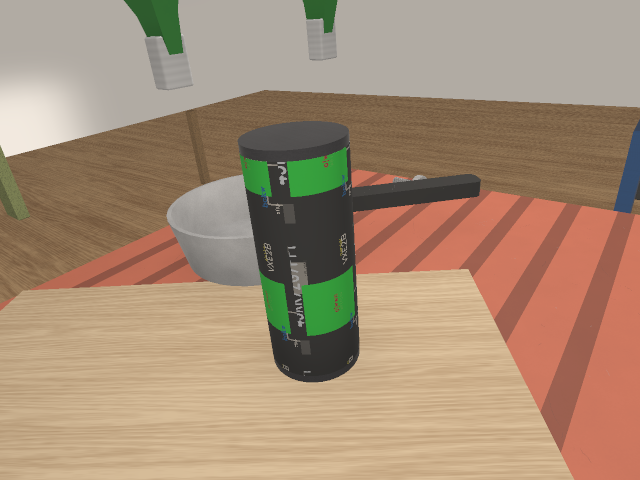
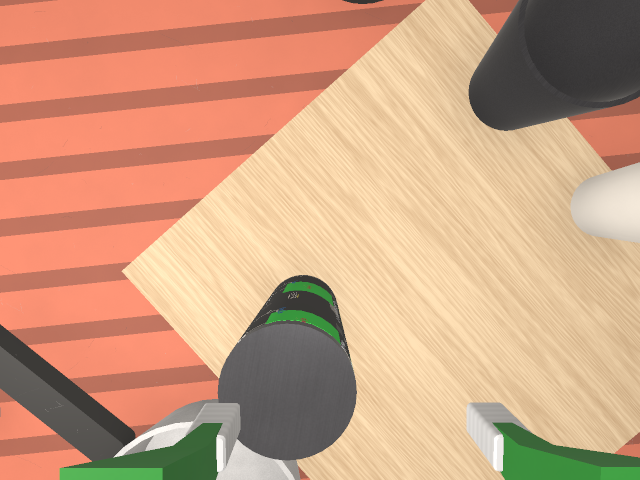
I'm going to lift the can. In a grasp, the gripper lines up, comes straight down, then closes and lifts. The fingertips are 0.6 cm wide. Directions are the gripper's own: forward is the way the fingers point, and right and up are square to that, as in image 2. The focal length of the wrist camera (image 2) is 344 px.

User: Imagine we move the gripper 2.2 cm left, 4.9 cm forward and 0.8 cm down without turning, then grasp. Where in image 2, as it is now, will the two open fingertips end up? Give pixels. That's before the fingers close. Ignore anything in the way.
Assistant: (215, 373) and (366, 373)

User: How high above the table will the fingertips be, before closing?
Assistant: 11.7 cm

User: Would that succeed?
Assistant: Yes

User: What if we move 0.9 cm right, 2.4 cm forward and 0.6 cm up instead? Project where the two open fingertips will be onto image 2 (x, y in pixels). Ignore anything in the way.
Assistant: (280, 364) and (462, 364)

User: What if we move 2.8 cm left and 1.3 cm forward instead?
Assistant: (164, 395) and (364, 395)

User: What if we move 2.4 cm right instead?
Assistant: (324, 417) and (549, 417)

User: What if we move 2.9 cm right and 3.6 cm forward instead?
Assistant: (335, 367) and (500, 366)

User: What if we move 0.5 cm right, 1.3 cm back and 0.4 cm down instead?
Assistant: (250, 460) and (508, 460)

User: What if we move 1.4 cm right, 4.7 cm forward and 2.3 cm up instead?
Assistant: (299, 303) and (453, 303)

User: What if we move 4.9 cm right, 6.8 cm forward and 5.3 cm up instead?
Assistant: (374, 231) and (509, 231)
